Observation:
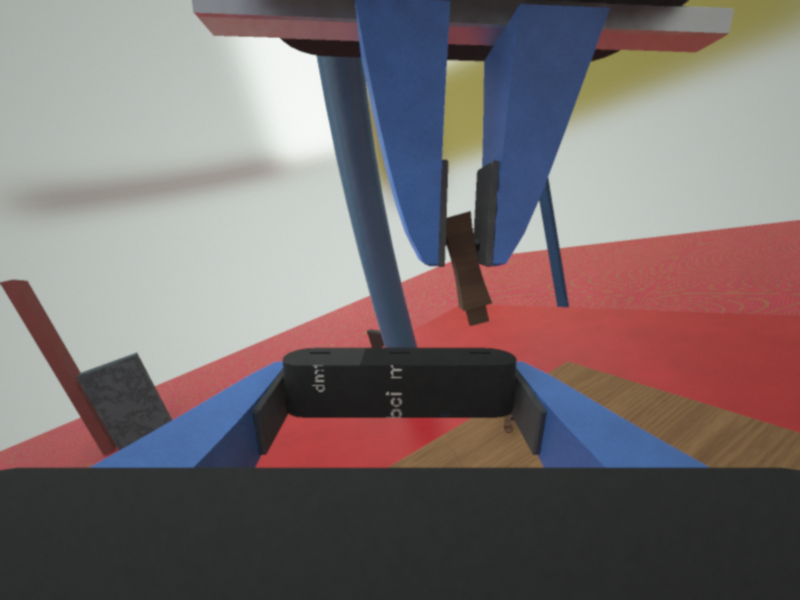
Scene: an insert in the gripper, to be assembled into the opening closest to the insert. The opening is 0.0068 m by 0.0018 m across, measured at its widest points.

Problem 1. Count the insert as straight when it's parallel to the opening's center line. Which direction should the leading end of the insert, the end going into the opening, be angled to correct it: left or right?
left
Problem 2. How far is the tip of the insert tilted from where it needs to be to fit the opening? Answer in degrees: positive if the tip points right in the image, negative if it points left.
+15°
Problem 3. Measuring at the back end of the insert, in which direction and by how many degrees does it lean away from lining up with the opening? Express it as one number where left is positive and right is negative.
+15°
